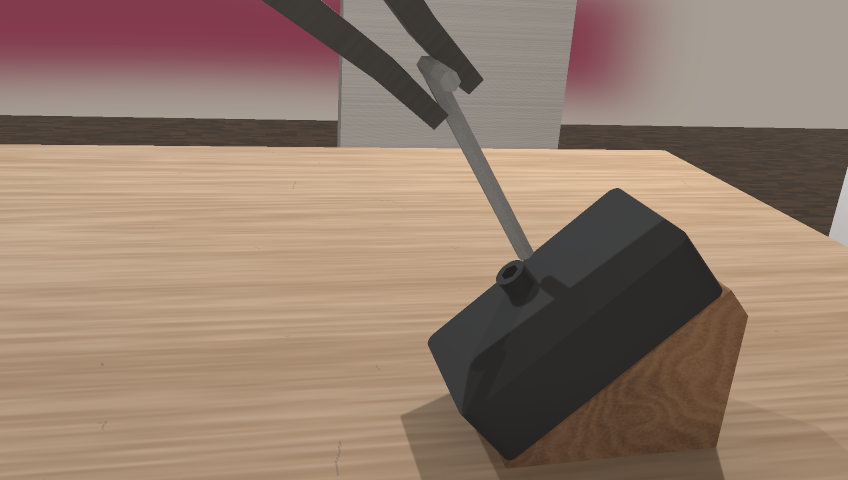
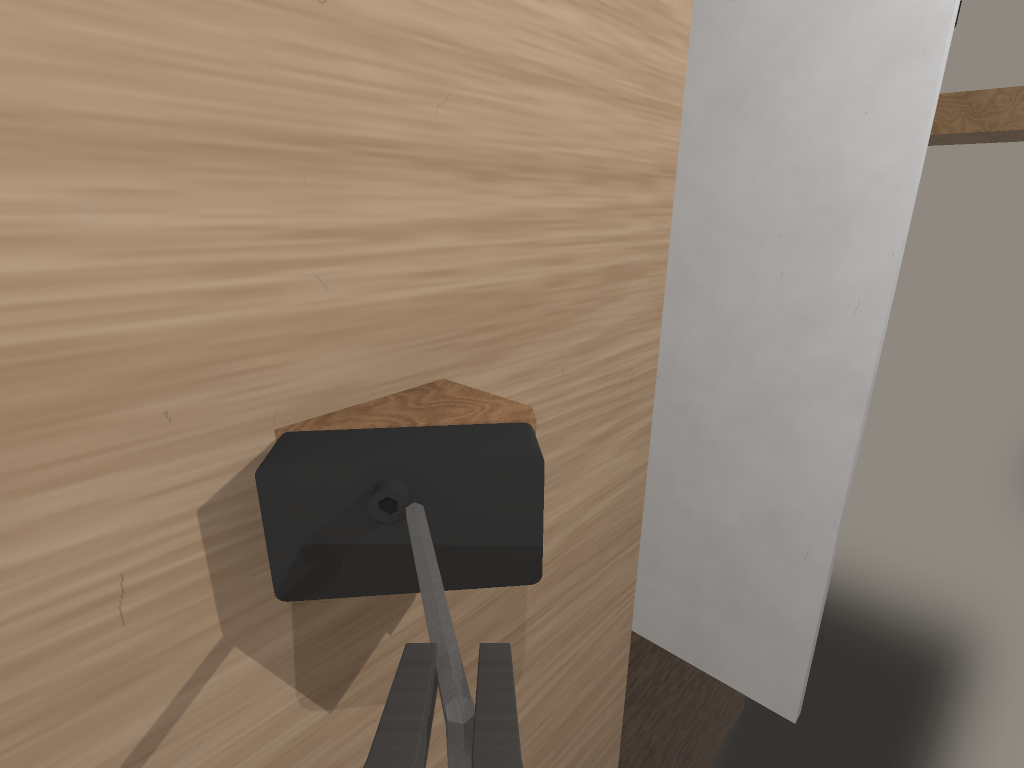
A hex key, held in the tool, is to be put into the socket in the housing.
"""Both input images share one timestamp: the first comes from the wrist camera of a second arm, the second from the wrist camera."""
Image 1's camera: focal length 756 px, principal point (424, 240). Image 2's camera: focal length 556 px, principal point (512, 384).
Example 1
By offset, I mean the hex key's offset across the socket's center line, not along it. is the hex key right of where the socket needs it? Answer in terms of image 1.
yes
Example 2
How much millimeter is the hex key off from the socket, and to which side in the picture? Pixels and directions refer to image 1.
8.7 mm to the right
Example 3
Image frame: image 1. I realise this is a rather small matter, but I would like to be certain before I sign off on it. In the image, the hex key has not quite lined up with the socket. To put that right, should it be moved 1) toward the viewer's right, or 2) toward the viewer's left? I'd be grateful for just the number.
2
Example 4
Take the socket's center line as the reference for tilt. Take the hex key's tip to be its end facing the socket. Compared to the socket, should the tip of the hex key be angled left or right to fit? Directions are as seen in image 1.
Right.
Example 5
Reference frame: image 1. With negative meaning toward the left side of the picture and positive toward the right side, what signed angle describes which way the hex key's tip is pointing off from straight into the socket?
-10°
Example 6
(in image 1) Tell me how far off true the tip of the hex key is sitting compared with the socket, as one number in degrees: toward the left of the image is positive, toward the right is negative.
10°
